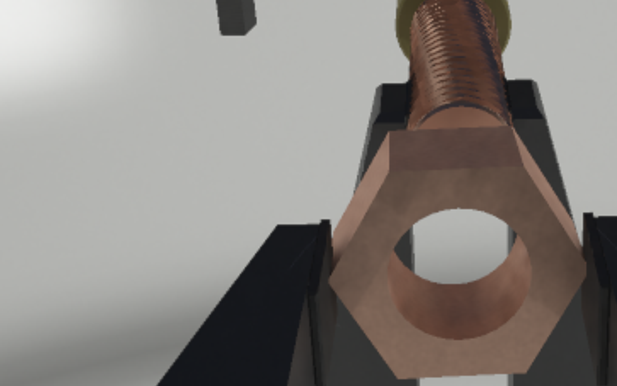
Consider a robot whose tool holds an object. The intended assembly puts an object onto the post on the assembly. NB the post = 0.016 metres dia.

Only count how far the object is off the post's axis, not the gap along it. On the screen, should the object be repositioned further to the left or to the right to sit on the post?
It should be repositioned further to the right.
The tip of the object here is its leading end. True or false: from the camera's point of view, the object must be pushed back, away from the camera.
True
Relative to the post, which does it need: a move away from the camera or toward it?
away
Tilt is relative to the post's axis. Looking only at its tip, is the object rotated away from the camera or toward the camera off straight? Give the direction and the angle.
Away from the camera, 5.1°
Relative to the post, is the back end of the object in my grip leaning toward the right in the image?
Yes
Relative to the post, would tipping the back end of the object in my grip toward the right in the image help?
No
